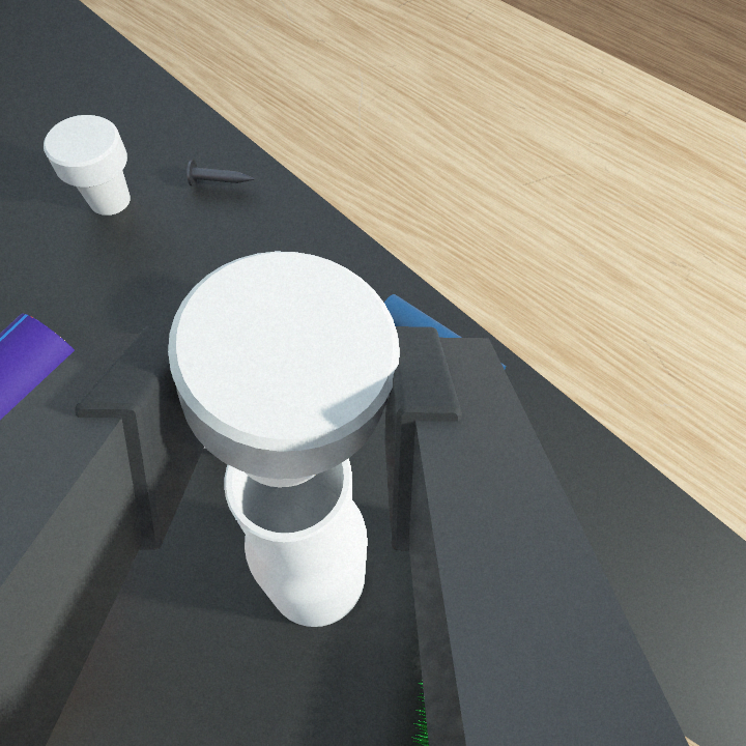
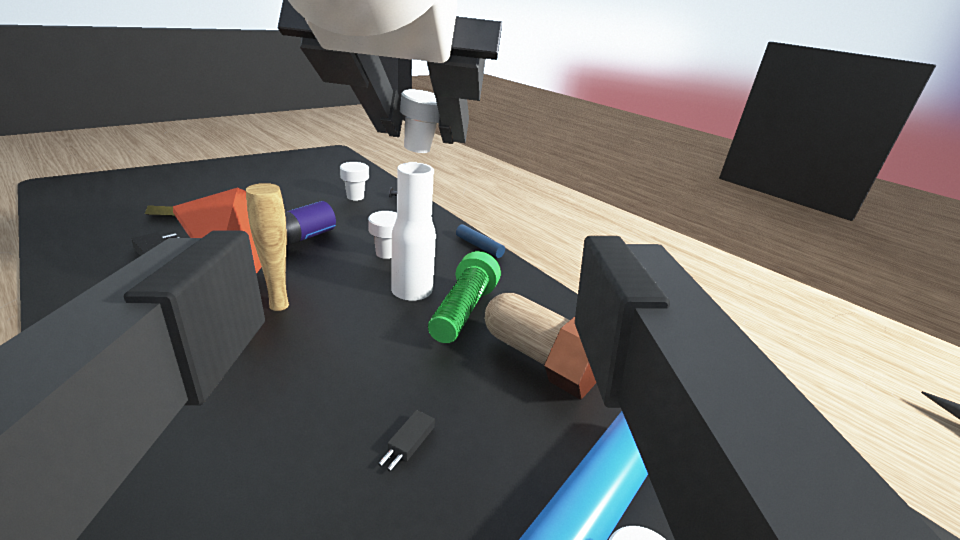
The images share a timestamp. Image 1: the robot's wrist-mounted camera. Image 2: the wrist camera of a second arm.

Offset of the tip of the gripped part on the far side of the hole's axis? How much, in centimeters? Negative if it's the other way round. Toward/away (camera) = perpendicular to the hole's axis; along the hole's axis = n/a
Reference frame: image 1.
0.2
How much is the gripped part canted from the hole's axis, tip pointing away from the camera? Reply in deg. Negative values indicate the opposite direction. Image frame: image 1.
3
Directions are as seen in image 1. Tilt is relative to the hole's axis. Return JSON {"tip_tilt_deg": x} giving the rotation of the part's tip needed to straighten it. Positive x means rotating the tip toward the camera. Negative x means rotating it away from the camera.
{"tip_tilt_deg": 3}
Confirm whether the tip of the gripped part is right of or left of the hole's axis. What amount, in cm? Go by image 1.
0.1 cm right
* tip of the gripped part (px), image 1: (282, 438)
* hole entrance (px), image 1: (288, 477)
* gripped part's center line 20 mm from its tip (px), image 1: (285, 384)
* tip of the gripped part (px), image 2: (417, 148)
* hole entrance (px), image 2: (415, 168)
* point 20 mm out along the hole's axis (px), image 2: (416, 137)
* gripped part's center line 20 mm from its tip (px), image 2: (421, 116)
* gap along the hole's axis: 1.2 cm
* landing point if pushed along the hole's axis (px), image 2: (416, 167)
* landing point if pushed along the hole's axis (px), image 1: (289, 464)
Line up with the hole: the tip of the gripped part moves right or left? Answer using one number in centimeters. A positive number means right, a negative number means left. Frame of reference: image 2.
-0.1
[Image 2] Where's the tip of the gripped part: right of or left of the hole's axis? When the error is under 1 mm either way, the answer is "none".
none
